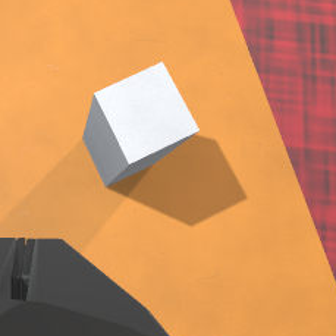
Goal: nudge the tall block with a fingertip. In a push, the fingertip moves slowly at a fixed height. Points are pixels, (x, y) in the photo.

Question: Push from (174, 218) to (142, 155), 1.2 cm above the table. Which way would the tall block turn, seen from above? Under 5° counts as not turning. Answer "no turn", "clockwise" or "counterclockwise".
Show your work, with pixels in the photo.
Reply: In the photo, it goes mostly up.
The center of mass is at (129, 135). Projected to the push's height, it's at (119, 148).
The push's line passes right of the center of mass.
Pushing up, right of the center of mass, turns it counterclockwise.
Answer: counterclockwise
